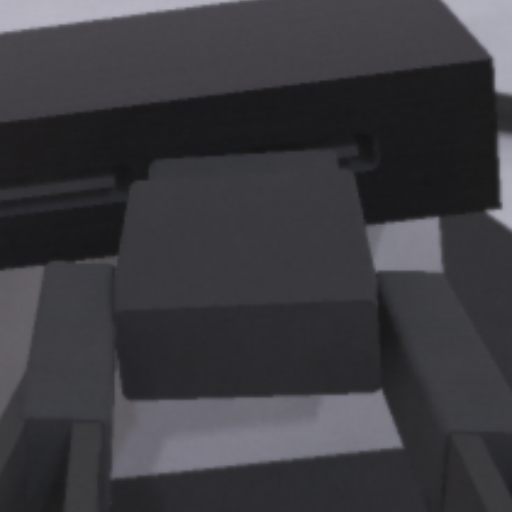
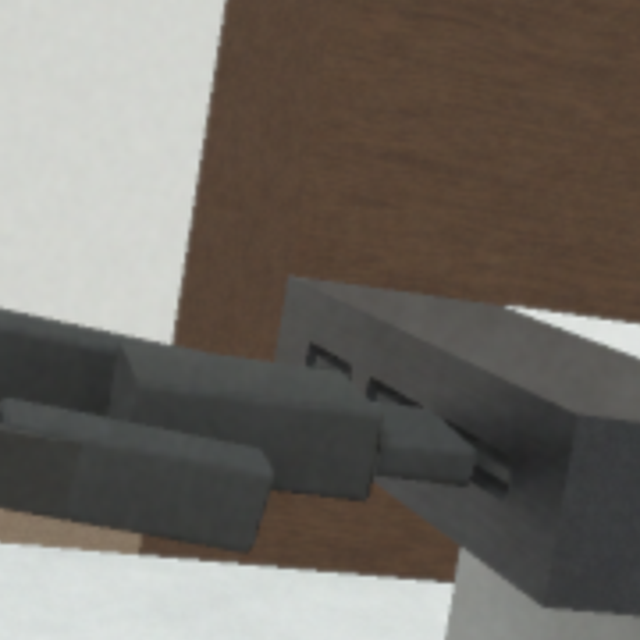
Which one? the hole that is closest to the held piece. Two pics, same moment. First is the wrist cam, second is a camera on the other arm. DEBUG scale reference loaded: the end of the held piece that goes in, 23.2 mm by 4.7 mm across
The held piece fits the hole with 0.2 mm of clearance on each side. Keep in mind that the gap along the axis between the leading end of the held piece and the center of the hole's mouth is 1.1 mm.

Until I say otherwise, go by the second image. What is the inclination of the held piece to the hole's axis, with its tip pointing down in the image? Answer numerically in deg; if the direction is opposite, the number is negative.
1.0
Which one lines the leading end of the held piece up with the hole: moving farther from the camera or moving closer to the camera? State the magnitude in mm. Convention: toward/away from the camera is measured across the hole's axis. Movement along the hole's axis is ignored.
closer, 5.2 mm
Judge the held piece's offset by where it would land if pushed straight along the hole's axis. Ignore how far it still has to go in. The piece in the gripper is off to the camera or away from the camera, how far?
Away from the camera, 5.2 mm.
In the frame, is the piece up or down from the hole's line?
It's up from the line in the frame.
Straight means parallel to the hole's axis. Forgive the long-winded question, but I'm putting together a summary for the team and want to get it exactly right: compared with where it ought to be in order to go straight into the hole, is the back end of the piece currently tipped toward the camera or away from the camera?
Away
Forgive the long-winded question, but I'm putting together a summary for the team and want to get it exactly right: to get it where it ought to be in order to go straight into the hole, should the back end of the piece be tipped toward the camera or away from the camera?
Toward
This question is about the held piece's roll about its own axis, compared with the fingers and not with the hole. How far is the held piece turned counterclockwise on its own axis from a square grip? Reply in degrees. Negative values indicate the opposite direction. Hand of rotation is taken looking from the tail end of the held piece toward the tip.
7.3
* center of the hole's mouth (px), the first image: (284, 162)
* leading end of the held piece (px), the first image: (242, 170)
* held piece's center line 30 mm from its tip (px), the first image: (245, 301)
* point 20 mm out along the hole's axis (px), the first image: (308, 240)
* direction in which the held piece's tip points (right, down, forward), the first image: [0.11, -0.30, 0.95]
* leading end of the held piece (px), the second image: (448, 446)
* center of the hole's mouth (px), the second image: (473, 458)
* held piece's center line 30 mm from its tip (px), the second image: (196, 413)
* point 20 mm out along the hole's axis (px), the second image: (307, 440)
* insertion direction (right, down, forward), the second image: [0.94, 0.12, 0.32]
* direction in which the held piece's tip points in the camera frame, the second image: [0.96, 0.14, 0.24]
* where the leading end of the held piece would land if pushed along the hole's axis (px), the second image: (457, 448)
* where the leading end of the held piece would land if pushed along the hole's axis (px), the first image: (241, 166)
